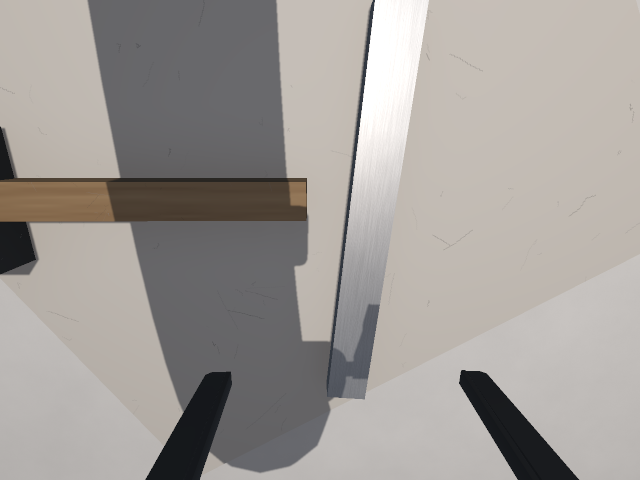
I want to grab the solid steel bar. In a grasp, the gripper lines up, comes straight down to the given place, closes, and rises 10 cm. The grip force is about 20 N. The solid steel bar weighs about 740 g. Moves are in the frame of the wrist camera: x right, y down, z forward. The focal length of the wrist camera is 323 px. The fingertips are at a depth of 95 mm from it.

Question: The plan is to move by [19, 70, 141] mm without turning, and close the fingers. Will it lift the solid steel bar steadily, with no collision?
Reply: No

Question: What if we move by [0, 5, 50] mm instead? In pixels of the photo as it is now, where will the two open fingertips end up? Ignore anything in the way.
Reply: [262, 340] and [411, 340]

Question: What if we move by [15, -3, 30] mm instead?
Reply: [293, 335] and [465, 335]
